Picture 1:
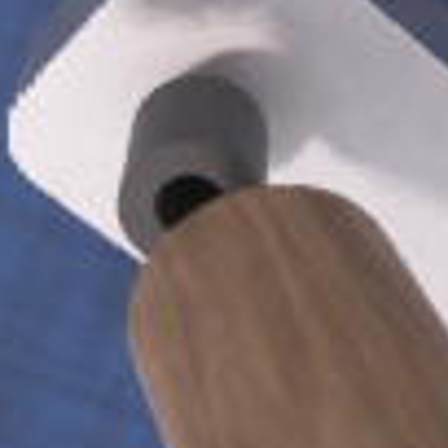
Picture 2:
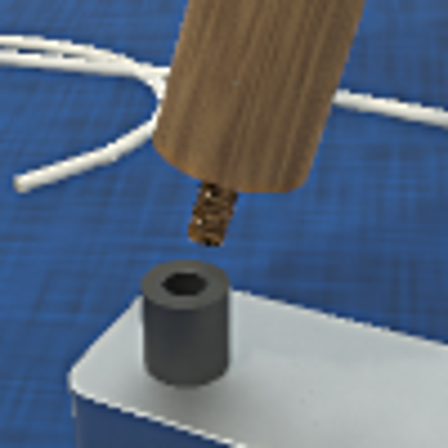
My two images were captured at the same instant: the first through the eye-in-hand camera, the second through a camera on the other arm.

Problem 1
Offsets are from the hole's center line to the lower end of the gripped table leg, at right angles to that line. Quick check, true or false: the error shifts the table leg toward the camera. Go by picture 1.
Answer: True
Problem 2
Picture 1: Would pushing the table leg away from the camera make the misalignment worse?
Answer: No
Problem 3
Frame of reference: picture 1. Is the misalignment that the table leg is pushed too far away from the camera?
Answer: No
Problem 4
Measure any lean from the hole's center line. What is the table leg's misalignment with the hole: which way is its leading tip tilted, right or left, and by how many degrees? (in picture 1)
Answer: Left, 16 degrees
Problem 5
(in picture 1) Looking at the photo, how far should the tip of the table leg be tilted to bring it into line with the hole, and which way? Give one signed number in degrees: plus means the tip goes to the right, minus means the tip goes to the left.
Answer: 16°
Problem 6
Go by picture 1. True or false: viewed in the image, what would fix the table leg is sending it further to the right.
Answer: False
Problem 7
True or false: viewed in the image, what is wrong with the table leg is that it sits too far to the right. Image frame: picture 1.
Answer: True
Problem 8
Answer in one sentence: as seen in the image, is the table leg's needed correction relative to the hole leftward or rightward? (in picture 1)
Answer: Its needed correction is leftward.
